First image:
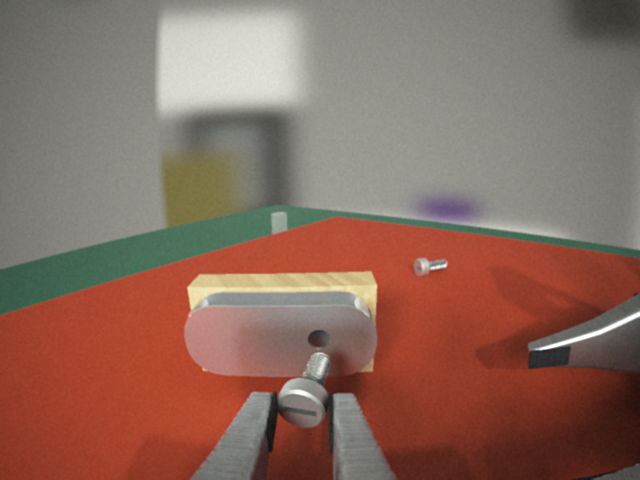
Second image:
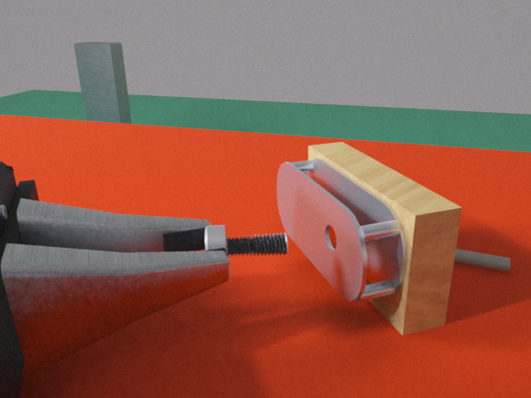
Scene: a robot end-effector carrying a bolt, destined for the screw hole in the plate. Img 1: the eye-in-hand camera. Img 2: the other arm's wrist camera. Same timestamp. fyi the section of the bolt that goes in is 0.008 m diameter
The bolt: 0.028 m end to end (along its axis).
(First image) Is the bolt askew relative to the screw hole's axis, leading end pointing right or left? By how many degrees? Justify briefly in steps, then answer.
Leading end at (320, 361)
20 mm back along its center line: (306, 395)
If it were straight, that would be at (321, 396)
The difference has a component of 14.8 px left
At about 3.25 px/mm, that's 14.8 / 3.25 = 4.6 mm
Its rear end leans asin(4.6 / 20) = 13° that way, so its leading end points right
Final answer: Right, 13°
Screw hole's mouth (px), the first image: (319, 339)
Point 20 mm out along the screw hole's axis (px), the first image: (319, 368)
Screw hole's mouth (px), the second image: (330, 237)
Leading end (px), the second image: (286, 243)
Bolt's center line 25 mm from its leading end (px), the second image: (213, 247)
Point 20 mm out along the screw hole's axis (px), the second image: (278, 246)
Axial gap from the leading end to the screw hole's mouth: 17.1 mm
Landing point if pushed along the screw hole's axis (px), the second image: (331, 235)
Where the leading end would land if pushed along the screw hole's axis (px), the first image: (320, 337)
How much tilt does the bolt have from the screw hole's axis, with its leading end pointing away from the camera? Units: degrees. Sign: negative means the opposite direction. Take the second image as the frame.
-11
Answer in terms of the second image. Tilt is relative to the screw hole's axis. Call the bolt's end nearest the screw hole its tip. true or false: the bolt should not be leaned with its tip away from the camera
false
